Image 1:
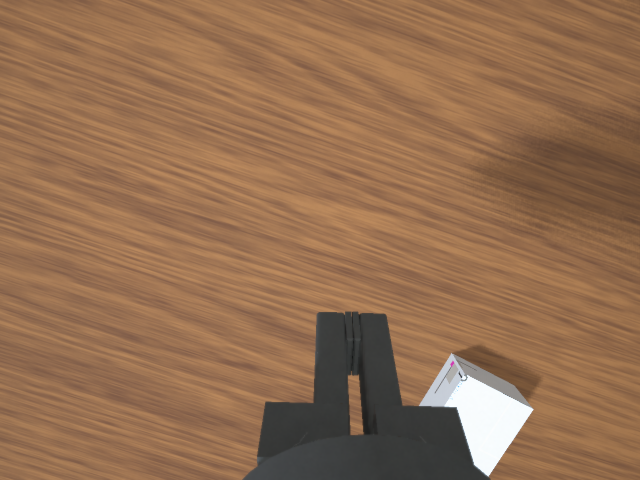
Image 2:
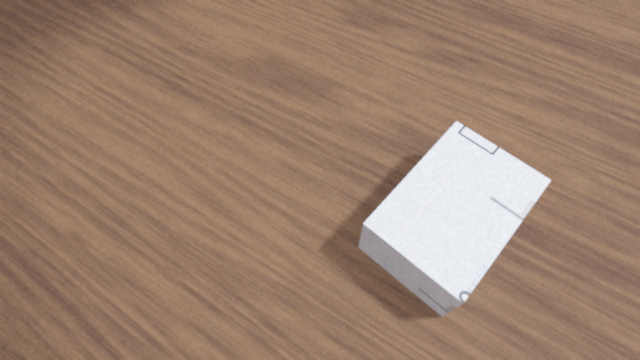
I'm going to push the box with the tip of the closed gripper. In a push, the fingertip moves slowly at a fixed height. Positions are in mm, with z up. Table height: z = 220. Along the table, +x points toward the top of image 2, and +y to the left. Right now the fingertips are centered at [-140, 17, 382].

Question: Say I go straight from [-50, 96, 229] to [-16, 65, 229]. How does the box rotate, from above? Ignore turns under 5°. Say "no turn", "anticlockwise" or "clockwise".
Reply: anticlockwise
